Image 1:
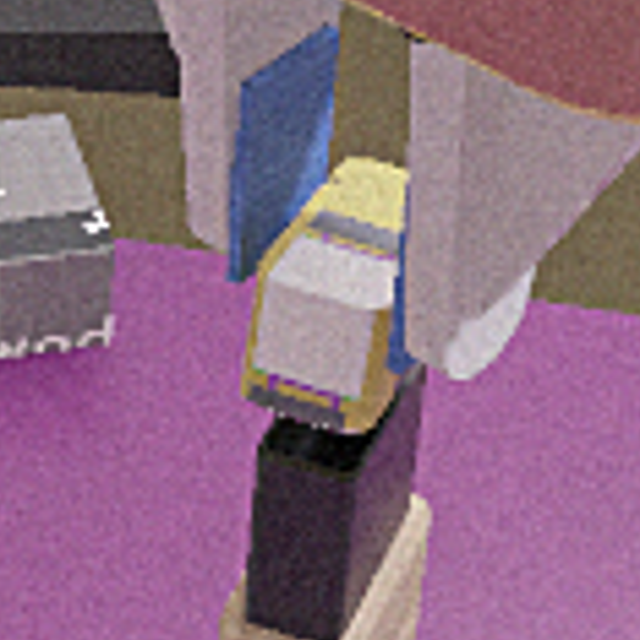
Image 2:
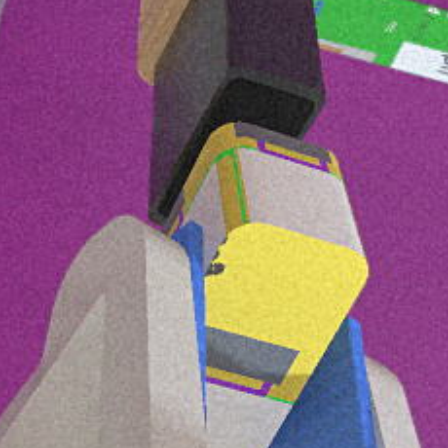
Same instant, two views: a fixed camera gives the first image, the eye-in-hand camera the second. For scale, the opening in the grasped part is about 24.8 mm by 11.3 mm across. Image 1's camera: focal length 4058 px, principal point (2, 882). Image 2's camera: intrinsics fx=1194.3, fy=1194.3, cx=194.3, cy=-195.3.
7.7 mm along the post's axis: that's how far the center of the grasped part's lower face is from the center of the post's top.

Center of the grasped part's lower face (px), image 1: (344, 356)
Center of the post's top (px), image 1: (344, 396)
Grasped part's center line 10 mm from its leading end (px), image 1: (359, 269)
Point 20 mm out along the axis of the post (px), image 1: (360, 239)
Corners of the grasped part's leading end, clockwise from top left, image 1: (326, 276), (453, 314), (362, 441), (230, 400)
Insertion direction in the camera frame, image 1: [-0.02, 0.67, 0.74]
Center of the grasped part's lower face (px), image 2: (227, 239)
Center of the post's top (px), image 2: (233, 159)
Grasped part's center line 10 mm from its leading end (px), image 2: (238, 316)
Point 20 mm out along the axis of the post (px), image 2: (239, 328)
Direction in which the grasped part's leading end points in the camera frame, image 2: [-0.08, -0.36, 0.93]
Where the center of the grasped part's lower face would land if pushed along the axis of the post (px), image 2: (225, 179)
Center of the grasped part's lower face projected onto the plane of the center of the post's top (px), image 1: (337, 415)

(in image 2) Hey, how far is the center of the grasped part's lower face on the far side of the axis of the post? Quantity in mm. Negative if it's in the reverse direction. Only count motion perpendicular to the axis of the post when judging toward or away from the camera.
+3

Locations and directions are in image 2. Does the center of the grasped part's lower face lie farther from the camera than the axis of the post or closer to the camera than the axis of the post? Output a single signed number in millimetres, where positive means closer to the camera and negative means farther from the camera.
-3

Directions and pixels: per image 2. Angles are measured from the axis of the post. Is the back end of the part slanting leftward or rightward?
It slants rightward.

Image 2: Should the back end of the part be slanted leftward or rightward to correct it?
It should be slanted leftward.

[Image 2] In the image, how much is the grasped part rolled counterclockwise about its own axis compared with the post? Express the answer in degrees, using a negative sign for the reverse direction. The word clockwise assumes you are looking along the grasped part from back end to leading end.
-1

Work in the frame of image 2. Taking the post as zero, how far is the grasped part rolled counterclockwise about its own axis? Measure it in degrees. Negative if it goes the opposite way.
-1

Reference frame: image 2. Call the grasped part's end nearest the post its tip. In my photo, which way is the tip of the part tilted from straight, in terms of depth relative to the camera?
Away from the camera

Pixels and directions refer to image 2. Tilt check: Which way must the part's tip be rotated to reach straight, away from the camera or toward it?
The tip must be rotated 8° toward the camera.

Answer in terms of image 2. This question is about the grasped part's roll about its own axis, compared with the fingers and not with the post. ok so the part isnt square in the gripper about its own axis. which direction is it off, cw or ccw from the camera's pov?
ccw
